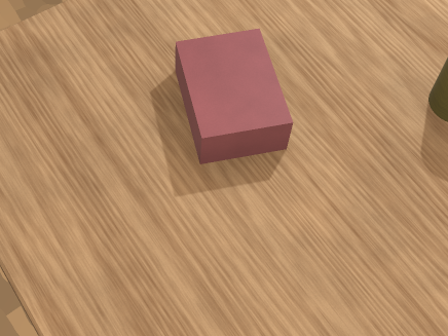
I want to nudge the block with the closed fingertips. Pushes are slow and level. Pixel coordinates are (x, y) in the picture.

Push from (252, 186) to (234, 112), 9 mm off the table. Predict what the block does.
It slides along with almost no turn.
